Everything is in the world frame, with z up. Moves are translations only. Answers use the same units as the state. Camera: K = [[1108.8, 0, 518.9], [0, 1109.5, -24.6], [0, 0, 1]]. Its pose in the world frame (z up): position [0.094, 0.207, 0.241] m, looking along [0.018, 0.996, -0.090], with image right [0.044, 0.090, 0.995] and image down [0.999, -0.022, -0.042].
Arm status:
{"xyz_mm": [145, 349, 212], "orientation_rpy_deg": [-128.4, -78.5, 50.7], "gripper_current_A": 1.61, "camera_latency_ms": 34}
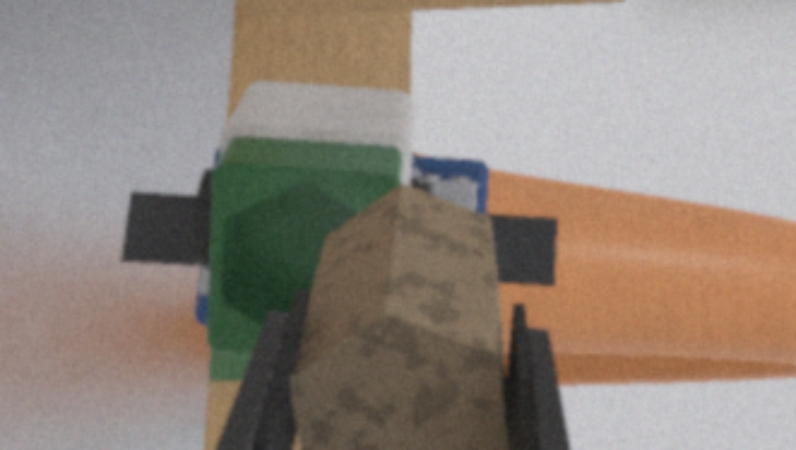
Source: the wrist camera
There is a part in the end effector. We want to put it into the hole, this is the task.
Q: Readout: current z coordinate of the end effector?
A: 212
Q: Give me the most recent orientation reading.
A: [-128.4, -78.5, 50.7]
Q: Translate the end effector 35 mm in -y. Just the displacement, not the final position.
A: [0, -35, 0]
